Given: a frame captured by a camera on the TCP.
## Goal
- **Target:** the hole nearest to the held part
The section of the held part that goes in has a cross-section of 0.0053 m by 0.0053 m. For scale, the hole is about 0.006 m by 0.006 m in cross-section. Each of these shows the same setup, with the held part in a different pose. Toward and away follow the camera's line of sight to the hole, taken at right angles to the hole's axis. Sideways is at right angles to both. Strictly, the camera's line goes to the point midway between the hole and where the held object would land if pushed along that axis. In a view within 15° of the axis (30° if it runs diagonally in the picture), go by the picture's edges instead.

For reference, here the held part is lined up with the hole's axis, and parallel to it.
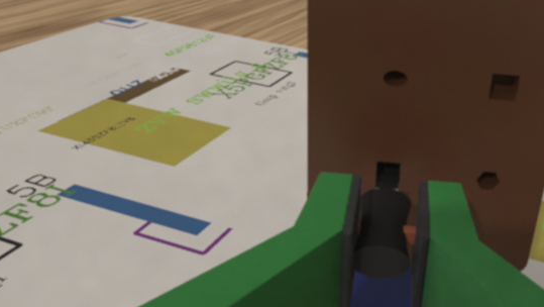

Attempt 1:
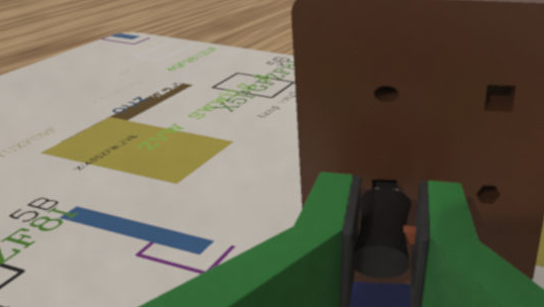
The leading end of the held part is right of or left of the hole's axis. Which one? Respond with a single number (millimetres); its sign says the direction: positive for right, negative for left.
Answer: +1
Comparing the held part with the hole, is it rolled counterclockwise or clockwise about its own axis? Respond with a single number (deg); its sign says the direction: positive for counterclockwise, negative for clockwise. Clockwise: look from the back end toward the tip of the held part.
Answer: -3
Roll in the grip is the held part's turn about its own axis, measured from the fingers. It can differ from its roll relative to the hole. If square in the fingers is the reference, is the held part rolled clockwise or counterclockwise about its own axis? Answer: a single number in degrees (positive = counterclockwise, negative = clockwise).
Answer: 0
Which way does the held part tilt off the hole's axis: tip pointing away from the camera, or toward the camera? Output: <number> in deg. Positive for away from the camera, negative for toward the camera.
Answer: 0
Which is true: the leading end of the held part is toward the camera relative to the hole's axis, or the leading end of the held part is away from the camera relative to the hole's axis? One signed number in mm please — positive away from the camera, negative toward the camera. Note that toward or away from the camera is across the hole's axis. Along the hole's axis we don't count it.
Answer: -1
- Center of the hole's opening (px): (384,190)
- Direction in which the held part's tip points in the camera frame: [0.03, -0.48, 0.88]

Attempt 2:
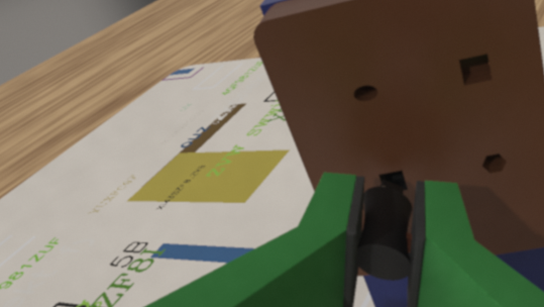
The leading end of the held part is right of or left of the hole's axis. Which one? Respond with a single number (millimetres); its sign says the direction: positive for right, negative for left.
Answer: -1
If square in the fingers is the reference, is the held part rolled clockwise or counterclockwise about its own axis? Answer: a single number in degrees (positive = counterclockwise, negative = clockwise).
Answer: -21
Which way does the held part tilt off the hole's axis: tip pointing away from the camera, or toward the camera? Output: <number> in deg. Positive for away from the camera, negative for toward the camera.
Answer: +4
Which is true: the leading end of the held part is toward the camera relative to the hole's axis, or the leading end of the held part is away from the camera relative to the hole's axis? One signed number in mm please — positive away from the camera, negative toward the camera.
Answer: -2
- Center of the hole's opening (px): (393,182)
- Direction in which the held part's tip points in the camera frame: [0.03, -0.48, 0.88]

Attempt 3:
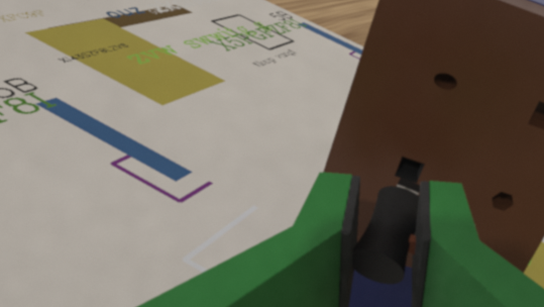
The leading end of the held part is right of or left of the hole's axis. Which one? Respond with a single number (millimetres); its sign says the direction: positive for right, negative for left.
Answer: 0
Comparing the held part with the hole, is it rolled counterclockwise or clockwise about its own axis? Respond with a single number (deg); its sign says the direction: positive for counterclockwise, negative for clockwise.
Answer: +1
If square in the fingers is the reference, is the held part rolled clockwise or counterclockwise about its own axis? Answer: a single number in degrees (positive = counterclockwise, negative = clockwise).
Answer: -13
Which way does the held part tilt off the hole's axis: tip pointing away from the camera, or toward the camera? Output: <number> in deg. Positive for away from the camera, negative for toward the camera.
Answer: -6
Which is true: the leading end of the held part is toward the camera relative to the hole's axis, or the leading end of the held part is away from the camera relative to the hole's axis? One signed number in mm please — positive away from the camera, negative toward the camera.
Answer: 0
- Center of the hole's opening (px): (409,169)
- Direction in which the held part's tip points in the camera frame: [0.25, -0.54, 0.81]

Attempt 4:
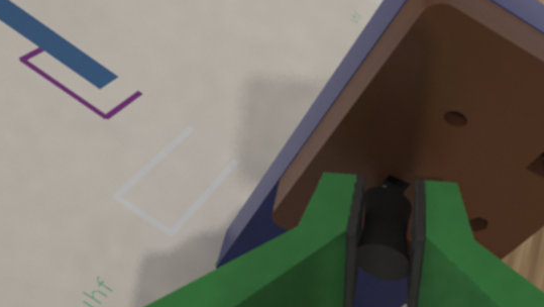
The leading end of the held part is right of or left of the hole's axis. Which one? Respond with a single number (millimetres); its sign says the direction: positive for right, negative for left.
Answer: -1
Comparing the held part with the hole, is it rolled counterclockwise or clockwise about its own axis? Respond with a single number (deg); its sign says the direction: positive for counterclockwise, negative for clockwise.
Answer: +5
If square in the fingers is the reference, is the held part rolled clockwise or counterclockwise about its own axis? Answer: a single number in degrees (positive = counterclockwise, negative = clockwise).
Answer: -23
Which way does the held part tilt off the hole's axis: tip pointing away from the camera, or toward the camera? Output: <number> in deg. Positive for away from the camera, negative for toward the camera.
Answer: +15
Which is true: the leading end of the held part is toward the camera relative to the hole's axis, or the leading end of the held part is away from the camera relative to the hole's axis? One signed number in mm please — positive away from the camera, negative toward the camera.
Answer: 0
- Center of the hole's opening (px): (393,186)
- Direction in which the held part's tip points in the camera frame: [0.03, -0.48, 0.88]

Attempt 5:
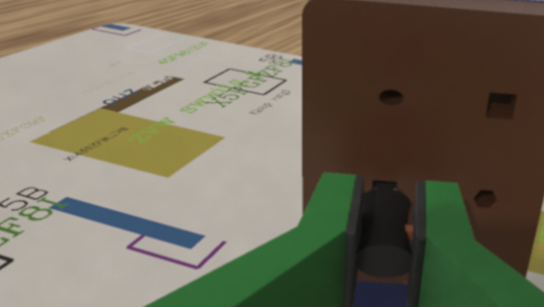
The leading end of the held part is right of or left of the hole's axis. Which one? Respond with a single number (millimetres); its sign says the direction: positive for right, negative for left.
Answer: 0
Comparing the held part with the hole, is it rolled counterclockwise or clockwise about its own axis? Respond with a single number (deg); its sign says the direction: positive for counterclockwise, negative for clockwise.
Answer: 0
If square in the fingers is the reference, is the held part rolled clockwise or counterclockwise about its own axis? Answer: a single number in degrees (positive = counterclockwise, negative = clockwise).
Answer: 0
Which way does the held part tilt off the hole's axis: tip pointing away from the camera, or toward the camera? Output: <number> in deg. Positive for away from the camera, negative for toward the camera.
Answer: +1
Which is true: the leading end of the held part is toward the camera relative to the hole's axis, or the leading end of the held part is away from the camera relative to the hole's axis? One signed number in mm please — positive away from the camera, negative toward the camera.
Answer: -3
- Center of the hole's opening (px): (384,191)
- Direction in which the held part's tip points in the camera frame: [-0.02, -0.47, 0.88]

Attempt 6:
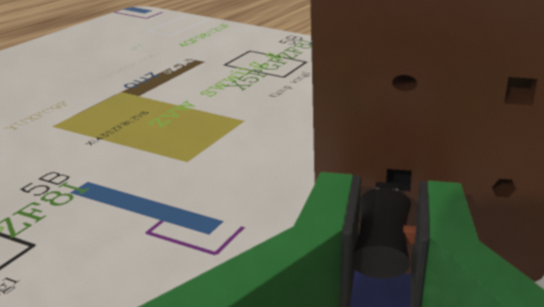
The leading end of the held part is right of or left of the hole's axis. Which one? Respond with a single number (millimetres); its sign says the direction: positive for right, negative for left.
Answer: -3
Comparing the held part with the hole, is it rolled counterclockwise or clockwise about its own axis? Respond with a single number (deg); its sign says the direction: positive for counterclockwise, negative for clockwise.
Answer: -1
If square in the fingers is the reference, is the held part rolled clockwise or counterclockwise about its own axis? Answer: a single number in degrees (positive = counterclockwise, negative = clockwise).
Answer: 0
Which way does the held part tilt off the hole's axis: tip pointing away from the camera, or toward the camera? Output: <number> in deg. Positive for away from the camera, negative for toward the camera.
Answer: +2
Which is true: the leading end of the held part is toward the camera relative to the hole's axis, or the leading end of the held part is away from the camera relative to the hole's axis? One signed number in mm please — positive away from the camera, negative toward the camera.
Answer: +2
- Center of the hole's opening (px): (398,180)
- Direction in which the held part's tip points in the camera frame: [0.03, -0.48, 0.88]

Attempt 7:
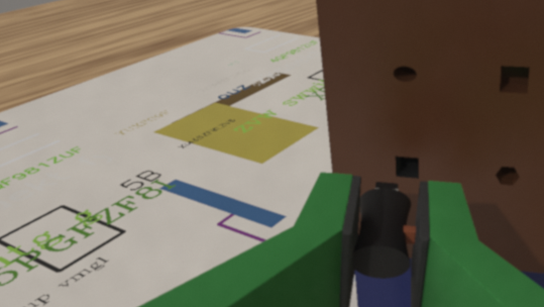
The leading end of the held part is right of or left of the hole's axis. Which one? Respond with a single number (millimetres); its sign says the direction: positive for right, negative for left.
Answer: -2
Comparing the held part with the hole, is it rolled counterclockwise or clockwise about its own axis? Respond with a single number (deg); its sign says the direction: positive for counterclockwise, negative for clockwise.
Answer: -6
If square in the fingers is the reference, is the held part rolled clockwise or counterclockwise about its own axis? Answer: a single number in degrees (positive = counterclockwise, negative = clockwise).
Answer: 0
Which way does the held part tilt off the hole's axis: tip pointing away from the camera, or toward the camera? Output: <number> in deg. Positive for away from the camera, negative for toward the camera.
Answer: +5
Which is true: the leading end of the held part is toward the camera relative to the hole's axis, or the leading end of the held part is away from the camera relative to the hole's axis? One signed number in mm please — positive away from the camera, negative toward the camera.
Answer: +1
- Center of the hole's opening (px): (407,167)
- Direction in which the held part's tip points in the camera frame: [0.03, -0.48, 0.88]
